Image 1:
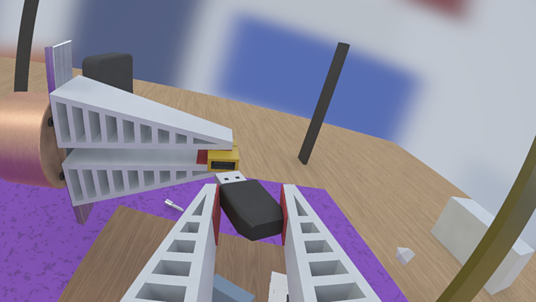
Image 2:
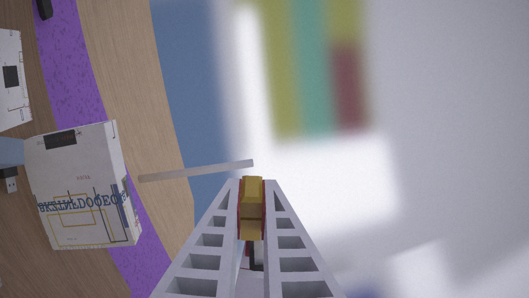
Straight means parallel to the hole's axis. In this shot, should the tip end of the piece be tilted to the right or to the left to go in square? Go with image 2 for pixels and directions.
It should be tilted to the right.
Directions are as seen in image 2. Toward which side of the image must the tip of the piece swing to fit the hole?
Right
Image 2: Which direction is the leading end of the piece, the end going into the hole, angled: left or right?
left
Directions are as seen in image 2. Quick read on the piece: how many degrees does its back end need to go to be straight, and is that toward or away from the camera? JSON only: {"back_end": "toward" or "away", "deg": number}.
{"back_end": "toward", "deg": 20}
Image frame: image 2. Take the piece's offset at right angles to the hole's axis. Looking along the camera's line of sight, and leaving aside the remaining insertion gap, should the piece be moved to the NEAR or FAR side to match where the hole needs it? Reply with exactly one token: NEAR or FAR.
NEAR
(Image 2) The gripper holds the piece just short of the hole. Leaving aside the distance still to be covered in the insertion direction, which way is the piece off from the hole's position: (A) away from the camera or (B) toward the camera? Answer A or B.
A
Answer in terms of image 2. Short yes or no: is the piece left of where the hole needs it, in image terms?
No
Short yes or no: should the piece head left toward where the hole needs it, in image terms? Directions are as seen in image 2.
Yes
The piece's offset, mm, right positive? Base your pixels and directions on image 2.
3.9 mm
